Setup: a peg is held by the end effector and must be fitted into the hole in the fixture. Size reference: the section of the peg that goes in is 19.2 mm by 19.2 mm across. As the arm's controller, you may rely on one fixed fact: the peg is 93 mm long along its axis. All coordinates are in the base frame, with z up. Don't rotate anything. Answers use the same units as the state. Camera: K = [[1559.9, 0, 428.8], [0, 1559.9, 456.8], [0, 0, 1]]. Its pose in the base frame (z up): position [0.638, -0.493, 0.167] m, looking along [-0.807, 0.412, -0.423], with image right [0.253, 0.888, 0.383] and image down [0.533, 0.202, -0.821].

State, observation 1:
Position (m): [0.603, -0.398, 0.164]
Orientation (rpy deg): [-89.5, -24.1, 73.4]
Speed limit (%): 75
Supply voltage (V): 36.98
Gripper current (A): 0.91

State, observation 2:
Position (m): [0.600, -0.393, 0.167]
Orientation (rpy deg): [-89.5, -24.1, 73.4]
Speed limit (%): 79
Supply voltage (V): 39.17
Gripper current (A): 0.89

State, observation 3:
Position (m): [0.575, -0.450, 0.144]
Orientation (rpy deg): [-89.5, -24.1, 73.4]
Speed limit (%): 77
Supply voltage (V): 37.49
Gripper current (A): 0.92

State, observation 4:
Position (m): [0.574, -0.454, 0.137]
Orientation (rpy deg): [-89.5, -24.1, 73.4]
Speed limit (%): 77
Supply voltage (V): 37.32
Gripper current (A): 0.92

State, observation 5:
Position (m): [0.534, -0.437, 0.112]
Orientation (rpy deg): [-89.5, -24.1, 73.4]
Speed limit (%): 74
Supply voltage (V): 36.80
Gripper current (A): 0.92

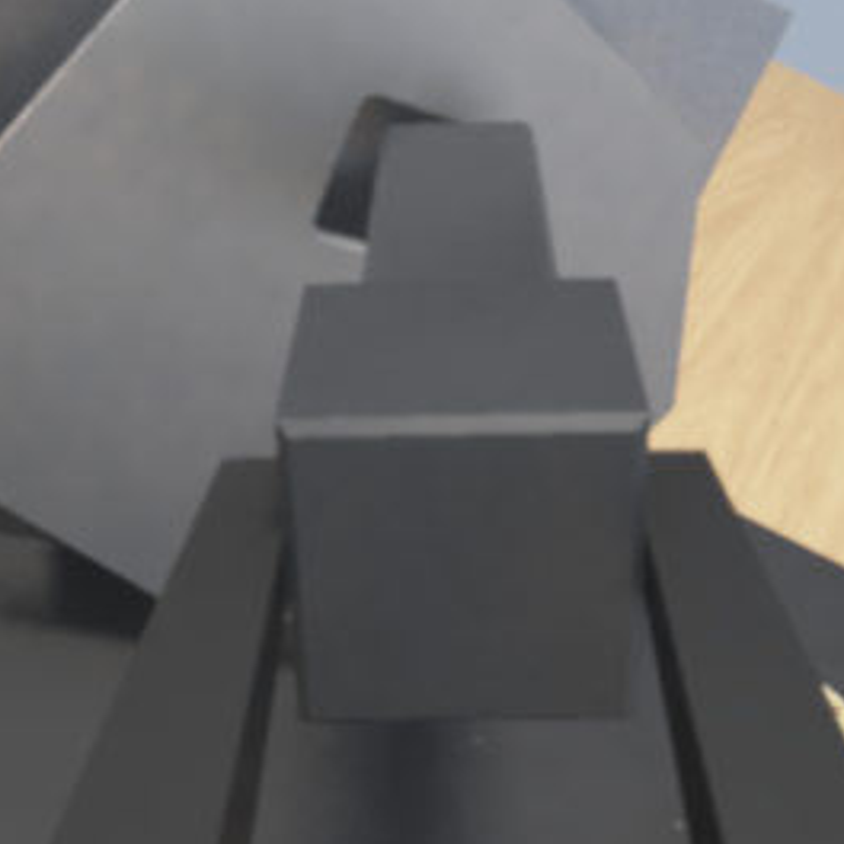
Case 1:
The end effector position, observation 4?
[0.574, -0.454, 0.137]

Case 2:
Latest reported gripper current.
0.92 A

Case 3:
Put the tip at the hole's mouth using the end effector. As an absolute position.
[0.528, -0.442, 0.109]
